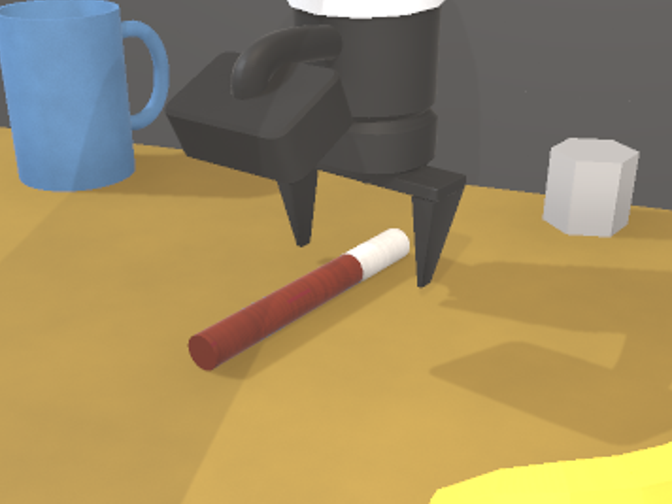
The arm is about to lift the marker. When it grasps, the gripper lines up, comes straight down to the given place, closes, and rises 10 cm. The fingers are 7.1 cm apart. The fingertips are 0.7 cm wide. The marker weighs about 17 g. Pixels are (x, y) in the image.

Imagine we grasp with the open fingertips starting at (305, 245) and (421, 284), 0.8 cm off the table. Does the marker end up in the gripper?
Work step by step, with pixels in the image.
Way in: clear.
The fingers overlap it by 0.8 cm from their tips.
Width at the pads: 1.5 cm
Once gripped, the pads press on it about 5° from head-on.
Weight: about 17 g
Center of mass: (311, 291), 3.7 cm horizontally from the middle of where it's gripped
The pads can hold that.
Answer: Yes
